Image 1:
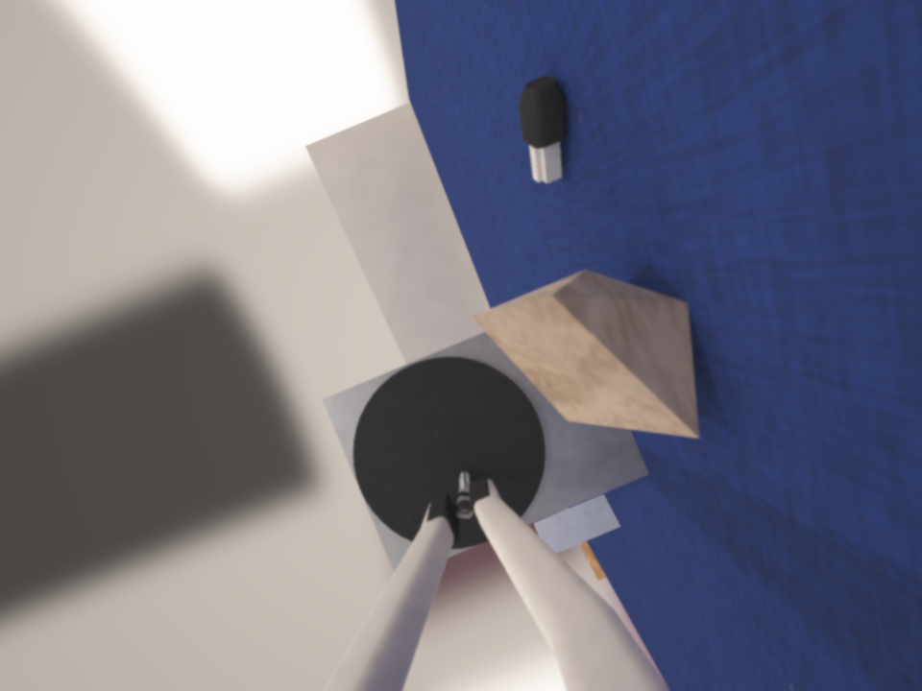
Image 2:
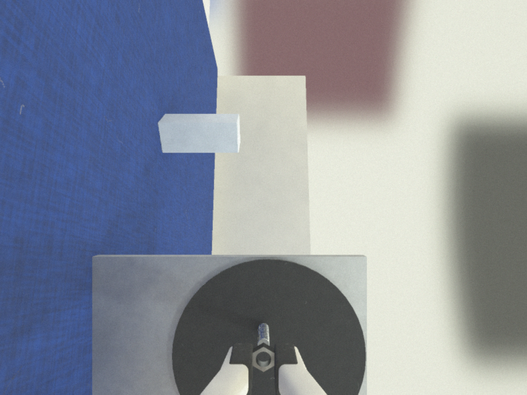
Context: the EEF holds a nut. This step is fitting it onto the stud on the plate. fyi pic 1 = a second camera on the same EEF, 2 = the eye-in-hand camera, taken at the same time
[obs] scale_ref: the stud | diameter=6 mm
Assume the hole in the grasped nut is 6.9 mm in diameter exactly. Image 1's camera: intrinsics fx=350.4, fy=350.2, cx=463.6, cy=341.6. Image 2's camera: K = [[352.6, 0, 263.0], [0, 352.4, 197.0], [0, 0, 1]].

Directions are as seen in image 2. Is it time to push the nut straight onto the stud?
Yes. It's lined up and straight, so guide it straight on.
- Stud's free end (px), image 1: (465, 493)
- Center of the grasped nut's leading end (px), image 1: (464, 501)
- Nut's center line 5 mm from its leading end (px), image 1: (464, 507)
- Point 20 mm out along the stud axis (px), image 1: (465, 513)
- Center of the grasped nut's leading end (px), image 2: (263, 354)
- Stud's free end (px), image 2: (263, 344)
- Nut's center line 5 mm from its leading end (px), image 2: (263, 359)
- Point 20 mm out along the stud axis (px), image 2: (263, 363)
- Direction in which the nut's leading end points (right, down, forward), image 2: [0.00, 0.00, 1.00]
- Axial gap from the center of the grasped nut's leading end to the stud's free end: 9.9 mm
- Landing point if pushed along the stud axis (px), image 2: (263, 345)
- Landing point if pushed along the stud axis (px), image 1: (464, 492)
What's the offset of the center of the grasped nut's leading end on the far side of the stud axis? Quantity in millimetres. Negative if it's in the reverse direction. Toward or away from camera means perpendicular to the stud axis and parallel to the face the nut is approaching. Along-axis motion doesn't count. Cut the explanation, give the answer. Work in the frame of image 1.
-0.4
